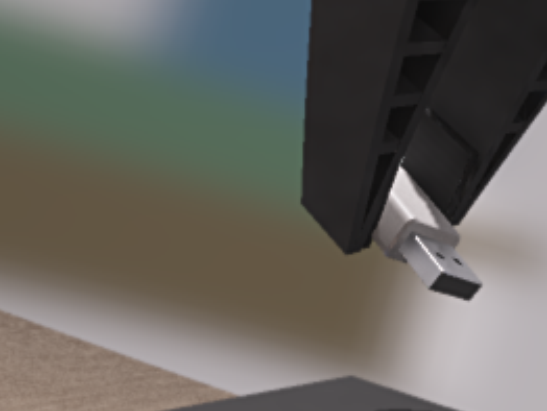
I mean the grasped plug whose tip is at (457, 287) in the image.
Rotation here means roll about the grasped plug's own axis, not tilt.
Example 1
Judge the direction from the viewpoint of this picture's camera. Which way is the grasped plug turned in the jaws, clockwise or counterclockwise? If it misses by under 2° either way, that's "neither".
clockwise
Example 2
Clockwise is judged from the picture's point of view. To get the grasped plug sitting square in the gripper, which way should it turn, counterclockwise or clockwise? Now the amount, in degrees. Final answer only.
counterclockwise, 24°
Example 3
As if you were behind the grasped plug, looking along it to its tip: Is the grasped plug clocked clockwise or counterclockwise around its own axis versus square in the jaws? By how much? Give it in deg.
counterclockwise, 24°
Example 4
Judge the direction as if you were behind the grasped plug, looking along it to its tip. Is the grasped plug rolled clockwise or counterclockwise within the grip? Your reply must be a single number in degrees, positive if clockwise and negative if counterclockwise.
-24
